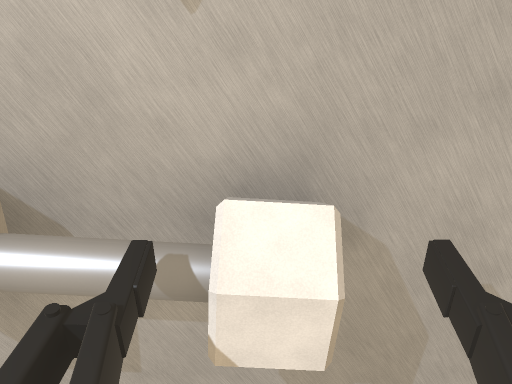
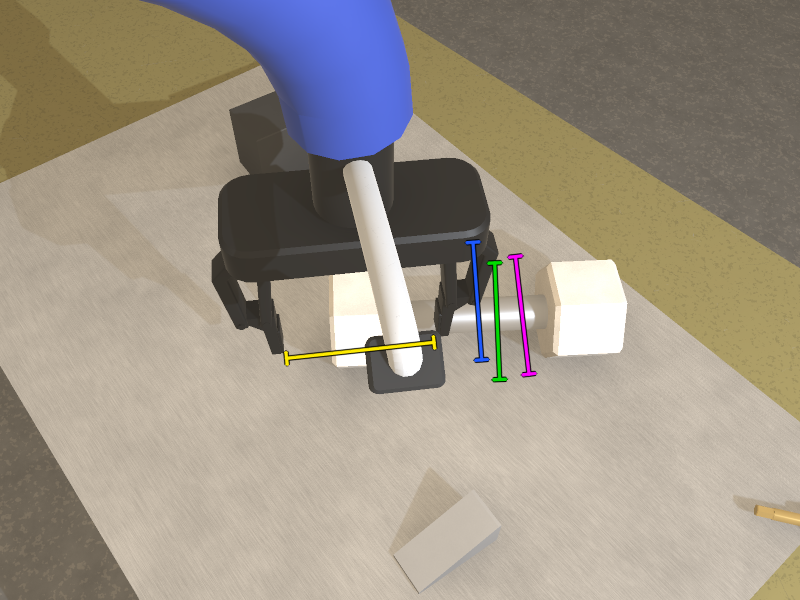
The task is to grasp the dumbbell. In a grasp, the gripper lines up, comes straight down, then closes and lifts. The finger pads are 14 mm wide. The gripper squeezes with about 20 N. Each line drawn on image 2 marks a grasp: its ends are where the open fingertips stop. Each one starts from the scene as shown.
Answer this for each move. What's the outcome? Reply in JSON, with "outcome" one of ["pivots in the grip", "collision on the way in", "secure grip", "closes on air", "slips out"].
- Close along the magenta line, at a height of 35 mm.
{"outcome": "slips out"}
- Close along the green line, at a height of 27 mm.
{"outcome": "pivots in the grip"}
